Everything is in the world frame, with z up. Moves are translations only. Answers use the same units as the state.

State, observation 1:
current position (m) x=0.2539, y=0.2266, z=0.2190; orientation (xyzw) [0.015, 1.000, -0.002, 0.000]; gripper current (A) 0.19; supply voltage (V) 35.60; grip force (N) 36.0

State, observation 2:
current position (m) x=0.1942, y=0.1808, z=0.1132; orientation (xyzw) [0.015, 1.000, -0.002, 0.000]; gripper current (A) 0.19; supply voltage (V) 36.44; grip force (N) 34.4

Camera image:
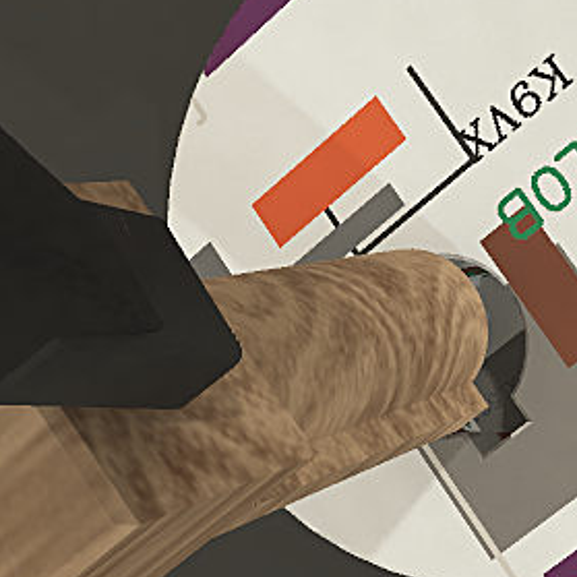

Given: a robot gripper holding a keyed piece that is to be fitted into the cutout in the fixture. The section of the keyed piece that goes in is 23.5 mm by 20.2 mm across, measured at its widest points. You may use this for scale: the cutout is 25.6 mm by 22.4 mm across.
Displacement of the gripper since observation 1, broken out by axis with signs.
x=-0.0597, y=-0.0458, z=-0.1058
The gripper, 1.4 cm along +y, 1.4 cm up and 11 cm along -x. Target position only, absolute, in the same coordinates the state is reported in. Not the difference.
x=0.0842, y=0.1948, z=0.1272
